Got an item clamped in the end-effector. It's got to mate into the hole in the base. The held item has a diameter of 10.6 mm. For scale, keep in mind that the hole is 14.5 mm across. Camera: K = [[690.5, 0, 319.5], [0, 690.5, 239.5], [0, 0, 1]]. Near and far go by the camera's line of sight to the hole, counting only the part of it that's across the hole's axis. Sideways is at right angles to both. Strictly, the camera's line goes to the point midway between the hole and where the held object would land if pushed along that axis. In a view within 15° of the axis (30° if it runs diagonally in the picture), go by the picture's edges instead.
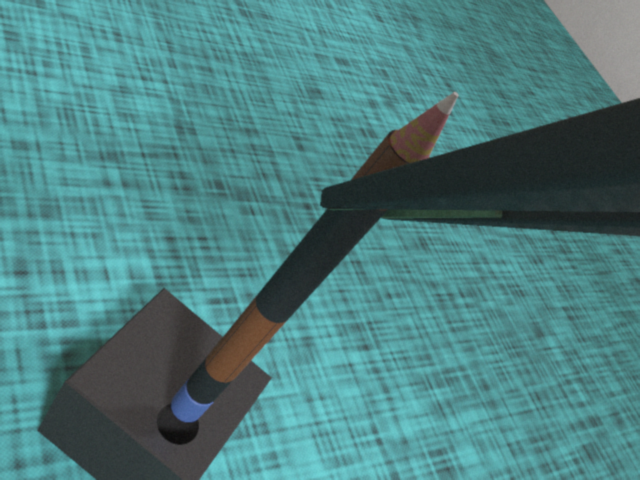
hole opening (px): [178, 423]
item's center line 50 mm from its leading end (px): [252, 330]
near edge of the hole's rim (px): [164, 439]
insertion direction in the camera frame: [-0.49, 0.58, 0.65]
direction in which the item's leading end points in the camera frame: [-0.49, 0.58, 0.65]
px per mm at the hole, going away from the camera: 2.8
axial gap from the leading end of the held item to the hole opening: 7.4 mm
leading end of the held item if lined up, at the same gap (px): [186, 414]
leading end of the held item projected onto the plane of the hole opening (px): [177, 417]
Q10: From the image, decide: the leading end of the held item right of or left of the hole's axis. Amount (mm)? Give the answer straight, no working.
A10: left, 1.4 mm
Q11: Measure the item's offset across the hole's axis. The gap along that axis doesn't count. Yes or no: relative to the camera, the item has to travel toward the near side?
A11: Yes
